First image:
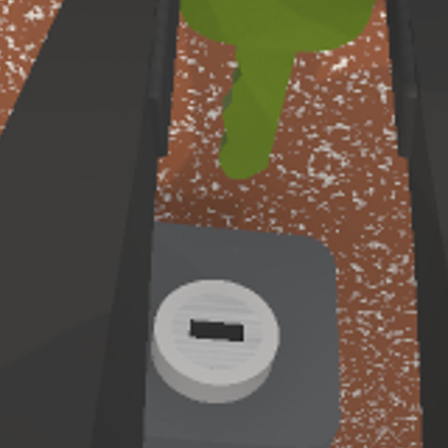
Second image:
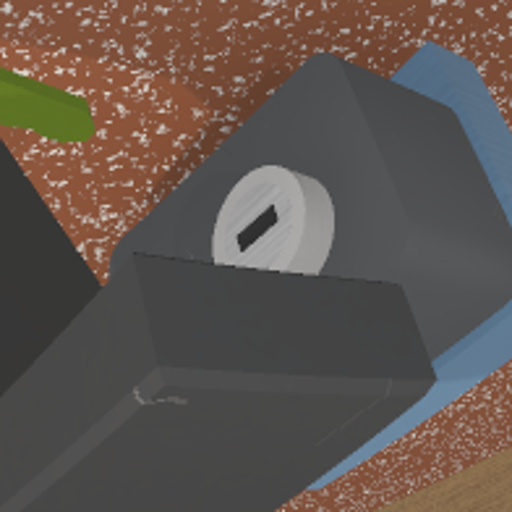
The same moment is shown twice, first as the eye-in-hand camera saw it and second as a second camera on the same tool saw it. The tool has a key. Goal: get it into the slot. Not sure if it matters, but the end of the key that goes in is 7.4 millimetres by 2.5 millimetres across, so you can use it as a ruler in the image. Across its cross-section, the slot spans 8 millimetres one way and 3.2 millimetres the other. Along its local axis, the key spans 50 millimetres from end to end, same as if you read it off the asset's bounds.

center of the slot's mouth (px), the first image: [216, 331]
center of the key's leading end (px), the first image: [236, 171]
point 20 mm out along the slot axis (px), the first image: [233, 260]
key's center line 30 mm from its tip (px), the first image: [269, 23]
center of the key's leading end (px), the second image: [89, 129]
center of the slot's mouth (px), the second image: [257, 228]
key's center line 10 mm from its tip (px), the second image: [28, 107]
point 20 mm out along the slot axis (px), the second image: [151, 195]
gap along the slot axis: 2.8 cm
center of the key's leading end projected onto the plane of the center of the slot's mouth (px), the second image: [237, 181]
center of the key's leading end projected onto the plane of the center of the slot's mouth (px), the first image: [213, 278]
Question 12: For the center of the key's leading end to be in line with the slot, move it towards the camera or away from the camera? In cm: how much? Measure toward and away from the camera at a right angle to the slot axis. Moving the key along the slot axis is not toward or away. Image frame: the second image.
towards, 0.8 cm
